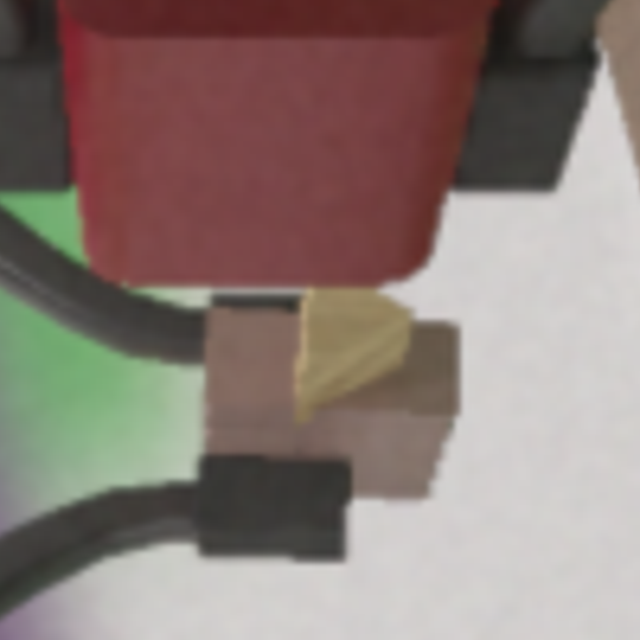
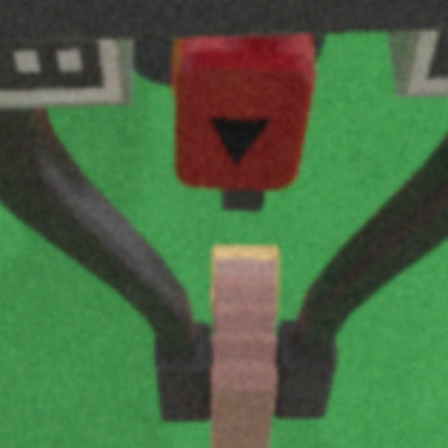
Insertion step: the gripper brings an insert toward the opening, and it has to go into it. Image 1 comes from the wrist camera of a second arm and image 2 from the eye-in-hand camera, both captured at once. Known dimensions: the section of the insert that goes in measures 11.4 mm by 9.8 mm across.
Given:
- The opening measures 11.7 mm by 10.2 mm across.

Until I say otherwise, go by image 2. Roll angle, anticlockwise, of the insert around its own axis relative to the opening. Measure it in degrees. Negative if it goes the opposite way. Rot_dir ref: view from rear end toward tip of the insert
4

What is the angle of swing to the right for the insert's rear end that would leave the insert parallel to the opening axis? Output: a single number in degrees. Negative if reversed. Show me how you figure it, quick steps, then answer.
Tip at (245, 260)
30 mm back along its center line: (242, 394)
If it were straight, that would be at (253, 394)
The difference has a component of 11.2 px to the left
At about 6.07 px/mm, that's 11.2 / 6.07 = 1.8 mm
Its rear end leans asin(1.8 / 30) = 3° that way, so its tip points to the right
Answer: 3

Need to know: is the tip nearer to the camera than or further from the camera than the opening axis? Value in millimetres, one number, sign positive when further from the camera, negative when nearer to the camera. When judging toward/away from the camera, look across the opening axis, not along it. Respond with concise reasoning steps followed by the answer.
Image 2: tip at (245, 260), opening at (238, 135)
Image 1: tip at (343, 305), opening at (262, 158)
Let g be the gap along the axis, d the offset away from image 2's camera, and s the offset to the right in image 2
s ≈ -0.4 mm
In image 2 it looks 20.0 mm out along the axis: 0.6 g + 0.8 d = 20.0
In image 1 it looks 8.2 mm across the axis (right is positive): 1.0 d - 0.07 s = 8.2
Solving: g = 22.4 mm, d = 8.2 mm
Answer: 8.2
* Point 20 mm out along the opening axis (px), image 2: (244, 213)
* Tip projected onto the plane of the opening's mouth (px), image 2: (239, 174)
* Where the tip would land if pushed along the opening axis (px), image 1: (365, 167)

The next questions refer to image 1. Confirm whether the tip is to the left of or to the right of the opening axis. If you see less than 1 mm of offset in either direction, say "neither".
Right

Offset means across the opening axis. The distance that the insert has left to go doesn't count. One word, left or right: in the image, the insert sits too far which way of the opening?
right
